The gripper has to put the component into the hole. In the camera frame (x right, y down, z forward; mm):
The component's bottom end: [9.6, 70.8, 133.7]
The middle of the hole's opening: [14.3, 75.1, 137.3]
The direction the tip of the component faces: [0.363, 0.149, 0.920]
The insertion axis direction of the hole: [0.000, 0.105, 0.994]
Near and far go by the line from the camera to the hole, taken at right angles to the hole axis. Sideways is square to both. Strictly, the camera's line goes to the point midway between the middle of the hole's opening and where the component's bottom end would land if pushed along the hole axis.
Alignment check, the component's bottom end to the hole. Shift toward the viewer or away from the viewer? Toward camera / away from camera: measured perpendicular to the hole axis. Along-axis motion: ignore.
Away

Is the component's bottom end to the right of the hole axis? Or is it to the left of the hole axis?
Left

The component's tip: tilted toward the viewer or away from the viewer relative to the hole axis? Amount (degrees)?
Away, 7.5°

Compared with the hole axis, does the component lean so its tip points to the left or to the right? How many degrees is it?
Right, 20.2°
